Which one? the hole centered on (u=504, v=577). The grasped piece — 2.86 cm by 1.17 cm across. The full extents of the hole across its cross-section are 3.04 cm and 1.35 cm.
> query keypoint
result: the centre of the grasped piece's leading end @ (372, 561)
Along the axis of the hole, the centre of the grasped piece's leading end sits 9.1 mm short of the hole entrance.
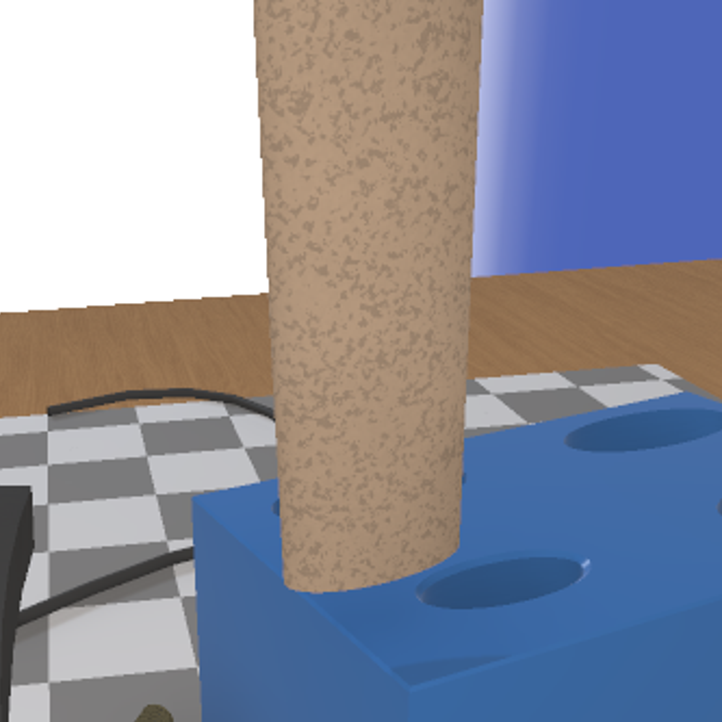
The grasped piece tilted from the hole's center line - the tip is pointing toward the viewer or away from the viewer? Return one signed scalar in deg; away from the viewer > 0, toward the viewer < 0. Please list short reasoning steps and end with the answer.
If it were straight, the grasped piece would be seen about 63° from end-on
It's seen about 57° from end-on
Its tail end leans 63 - 57 = 6° toward the viewer, so its tip points away from the viewer
Answer: 6

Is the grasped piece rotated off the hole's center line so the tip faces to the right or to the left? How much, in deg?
Right, 1°

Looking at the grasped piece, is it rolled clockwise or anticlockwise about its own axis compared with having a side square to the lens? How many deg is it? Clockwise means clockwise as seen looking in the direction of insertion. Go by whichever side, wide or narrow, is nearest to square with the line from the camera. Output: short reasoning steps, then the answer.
Across its tip, its midline runs from (287, 584) to (454, 539)
Square to the camera, that would run from (280, 561) to (467, 561)
So it's rolled about 27° anticlockwise
Answer: Anticlockwise, 27°

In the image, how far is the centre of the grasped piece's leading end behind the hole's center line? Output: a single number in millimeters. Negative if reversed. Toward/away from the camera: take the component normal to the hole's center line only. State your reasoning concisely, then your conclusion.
Tip at (372, 561), hole at (504, 577)
Gap along the axis ≈ 9.1 mm
Pushed straight in, it lands at (371, 614)
Its miss has a component of 45.9 px toward the viewer
Scale that way ≈ 3.03 px/mm
Offset = 45.9 / 3.03 = 15.1 mm
Answer: -15.1

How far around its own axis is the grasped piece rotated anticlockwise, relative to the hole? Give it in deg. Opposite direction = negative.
-5

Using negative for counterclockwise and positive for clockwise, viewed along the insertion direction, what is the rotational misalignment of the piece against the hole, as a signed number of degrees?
+5°

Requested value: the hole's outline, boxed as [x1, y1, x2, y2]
[421, 552, 583, 605]

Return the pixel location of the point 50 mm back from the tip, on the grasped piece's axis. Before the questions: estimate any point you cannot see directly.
(371, 233)

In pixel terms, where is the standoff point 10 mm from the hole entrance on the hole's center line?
(509, 521)

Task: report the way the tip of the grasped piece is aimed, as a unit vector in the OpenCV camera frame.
[0.09, 0.86, 0.51]

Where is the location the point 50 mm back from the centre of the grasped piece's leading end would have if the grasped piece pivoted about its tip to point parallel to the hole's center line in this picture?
(382, 222)
